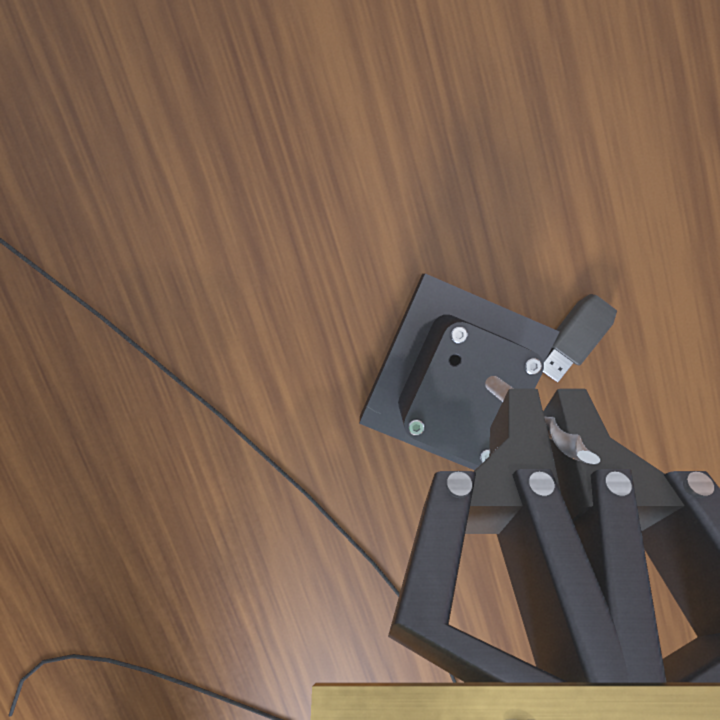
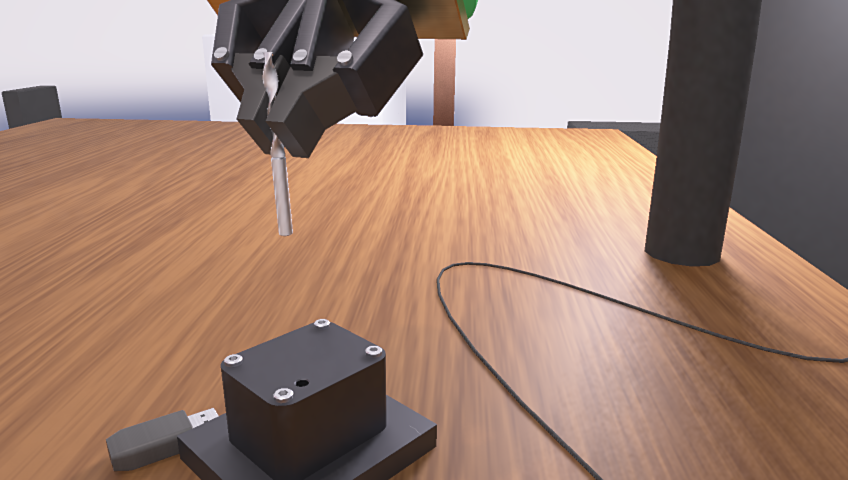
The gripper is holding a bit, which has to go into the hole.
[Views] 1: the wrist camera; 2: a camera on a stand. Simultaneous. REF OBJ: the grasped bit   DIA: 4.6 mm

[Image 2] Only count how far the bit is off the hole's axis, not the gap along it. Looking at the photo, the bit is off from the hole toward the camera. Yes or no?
Yes
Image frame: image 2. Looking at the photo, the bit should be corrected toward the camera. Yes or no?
No
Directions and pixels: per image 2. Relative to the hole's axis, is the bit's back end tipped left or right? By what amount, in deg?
left, 1.7°
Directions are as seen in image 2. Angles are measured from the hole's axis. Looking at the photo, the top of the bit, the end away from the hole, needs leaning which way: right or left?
right
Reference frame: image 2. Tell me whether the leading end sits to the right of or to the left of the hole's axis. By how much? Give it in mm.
left, 2.1 mm
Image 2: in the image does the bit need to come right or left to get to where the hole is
right
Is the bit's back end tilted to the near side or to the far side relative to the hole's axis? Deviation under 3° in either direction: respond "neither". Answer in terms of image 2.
neither
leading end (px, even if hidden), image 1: (492, 383)
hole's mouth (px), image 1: (455, 360)
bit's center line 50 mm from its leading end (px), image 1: (570, 443)
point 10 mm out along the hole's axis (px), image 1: (460, 365)
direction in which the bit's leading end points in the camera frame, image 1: [-0.04, -0.19, 0.98]
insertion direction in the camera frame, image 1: [0.00, -0.19, 0.98]
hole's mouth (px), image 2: (302, 382)
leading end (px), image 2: (286, 234)
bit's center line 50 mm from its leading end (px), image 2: (270, 77)
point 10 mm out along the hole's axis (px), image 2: (300, 358)
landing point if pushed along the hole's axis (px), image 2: (296, 388)
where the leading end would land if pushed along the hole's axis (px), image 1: (454, 349)
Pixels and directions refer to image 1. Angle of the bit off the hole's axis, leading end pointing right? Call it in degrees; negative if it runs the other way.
-2.1
